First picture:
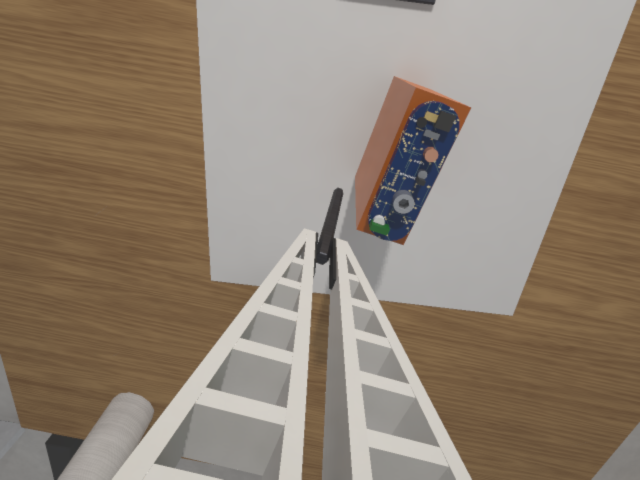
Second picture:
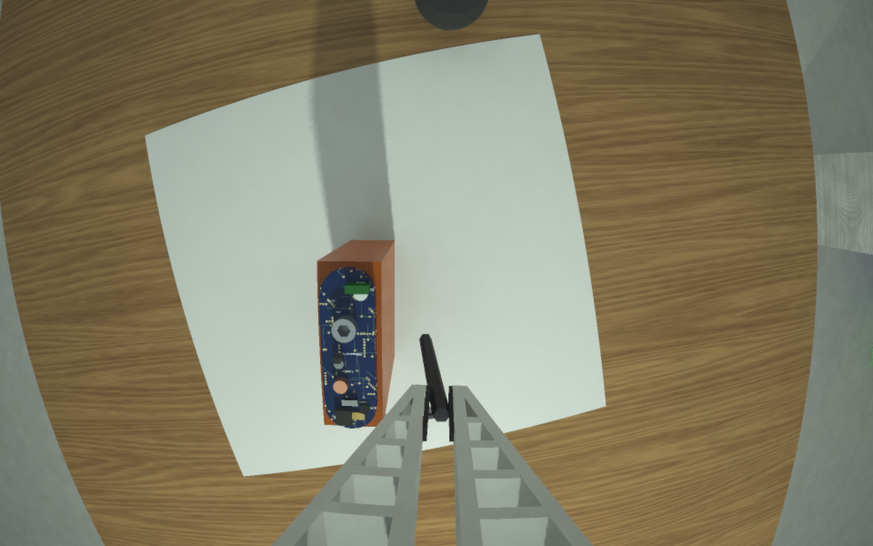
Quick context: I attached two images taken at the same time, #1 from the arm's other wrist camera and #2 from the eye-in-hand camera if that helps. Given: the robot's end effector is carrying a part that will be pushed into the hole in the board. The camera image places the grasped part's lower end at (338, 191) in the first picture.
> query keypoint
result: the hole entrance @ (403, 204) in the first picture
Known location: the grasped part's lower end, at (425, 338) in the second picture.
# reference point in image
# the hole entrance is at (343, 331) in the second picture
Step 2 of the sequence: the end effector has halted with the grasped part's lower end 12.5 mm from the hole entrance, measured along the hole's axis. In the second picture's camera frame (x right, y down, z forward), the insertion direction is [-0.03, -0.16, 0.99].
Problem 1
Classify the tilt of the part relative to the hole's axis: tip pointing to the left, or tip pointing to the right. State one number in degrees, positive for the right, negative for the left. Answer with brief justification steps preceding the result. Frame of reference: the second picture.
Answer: Tip at (425, 338)
50 mm back along its center line: (435, 387)
If it were straight, that would be at (426, 387)
The difference has a component of 8.5 px to the right
At about 3.28 px/mm, that's 8.5 / 3.28 = 2.6 mm
Its tail end leans asin(2.6 / 50) = 3° that way, so its tip points to the left
Answer: -3

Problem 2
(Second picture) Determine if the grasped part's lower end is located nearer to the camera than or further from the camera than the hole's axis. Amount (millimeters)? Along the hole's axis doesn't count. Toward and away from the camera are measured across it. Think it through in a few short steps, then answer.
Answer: The second picture: tip at (425, 338), hole at (343, 331)
The first picture: tip at (338, 191), hole at (403, 204)
Let g be the gap along the axis, d the offset away from the second picture's camera, and s the offset to the right in the second picture
s ≈ 33.8 mm
In the second picture it looks -13.6 mm out along the axis: 0.32 g + 0.92 d - 0.24 s = -13.6
In the first picture it looks -16.1 mm out along the axis: 0.38 g - 0.51 d - 0.77 s = -16.1
Solving: g = 12.3 mm, d = -10.3 mm
Answer: 10.3 mm nearer

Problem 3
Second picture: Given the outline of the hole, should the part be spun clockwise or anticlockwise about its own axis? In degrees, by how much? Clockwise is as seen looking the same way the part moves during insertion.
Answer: 0°
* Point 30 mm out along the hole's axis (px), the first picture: (412, 227)
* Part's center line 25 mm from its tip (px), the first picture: (333, 210)
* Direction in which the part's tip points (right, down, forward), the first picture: [0.14, -0.42, 0.90]
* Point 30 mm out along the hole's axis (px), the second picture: (330, 353)
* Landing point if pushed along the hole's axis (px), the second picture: (425, 330)
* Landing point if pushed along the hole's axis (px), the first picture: (339, 183)
